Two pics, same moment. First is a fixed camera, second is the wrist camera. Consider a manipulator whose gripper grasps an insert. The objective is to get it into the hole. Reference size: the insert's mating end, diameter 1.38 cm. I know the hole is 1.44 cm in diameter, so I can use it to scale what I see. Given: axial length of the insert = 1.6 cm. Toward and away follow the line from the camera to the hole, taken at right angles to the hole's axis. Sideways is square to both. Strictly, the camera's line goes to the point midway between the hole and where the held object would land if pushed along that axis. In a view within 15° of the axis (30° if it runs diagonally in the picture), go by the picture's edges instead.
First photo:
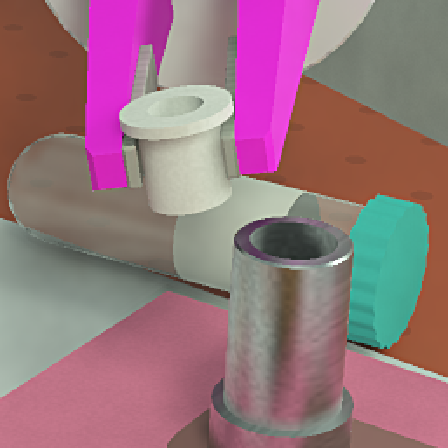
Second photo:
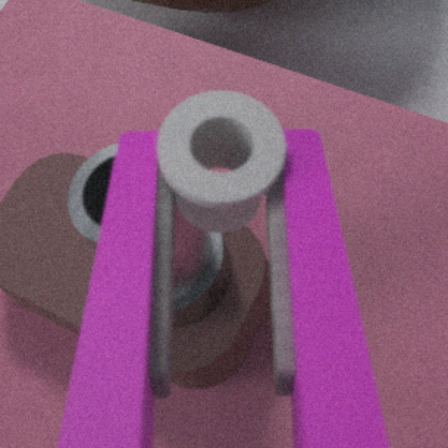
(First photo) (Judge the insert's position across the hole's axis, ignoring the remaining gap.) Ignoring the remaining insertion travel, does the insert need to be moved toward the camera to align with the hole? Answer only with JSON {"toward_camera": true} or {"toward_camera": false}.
{"toward_camera": true}
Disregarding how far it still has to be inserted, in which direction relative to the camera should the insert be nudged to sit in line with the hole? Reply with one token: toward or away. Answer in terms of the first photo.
toward
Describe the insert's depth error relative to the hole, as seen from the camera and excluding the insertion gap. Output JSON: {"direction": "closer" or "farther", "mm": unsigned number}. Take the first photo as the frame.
{"direction": "farther", "mm": 5}
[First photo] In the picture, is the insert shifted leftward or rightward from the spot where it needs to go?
It's shifted leftward.
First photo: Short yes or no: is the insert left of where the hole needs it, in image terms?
Yes
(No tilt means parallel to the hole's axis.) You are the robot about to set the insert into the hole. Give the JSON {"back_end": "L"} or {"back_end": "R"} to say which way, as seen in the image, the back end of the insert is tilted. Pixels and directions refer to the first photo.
{"back_end": "L"}
